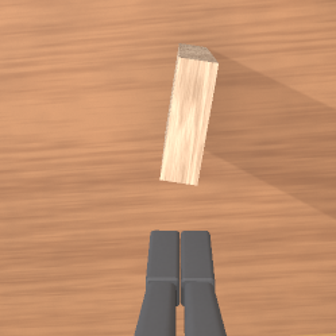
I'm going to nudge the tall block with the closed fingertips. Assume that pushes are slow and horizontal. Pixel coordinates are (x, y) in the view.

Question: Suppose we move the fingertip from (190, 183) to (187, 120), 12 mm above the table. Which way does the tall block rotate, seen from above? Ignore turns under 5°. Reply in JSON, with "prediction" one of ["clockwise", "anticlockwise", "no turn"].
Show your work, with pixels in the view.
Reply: In the view, it goes mostly up.
The center of mass is at (186, 103). Projected to the push's height, it's at (185, 92).
The push's line passes through the center of mass.
Pushing up, through the center of mass, slides it with almost no turn.
Answer: {"prediction": "no turn"}
